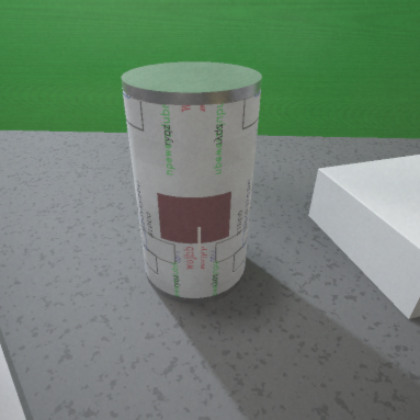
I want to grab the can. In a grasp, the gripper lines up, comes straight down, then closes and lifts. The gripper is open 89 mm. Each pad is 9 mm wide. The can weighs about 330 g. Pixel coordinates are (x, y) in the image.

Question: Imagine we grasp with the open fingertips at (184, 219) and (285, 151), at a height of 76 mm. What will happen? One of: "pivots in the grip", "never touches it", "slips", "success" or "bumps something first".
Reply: slips
